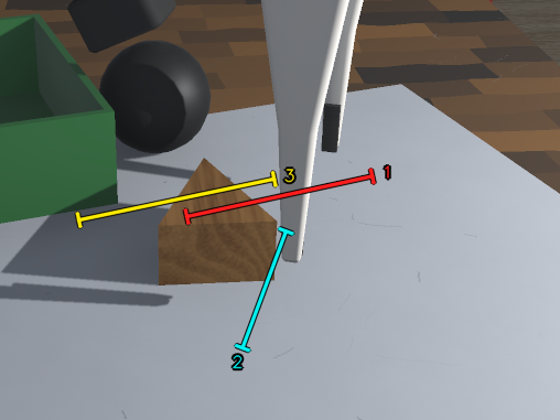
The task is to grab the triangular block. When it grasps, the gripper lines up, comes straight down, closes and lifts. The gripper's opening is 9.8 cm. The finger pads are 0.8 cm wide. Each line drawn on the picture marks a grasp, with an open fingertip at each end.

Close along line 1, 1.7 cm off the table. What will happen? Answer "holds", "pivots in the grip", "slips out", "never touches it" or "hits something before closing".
hits something before closing
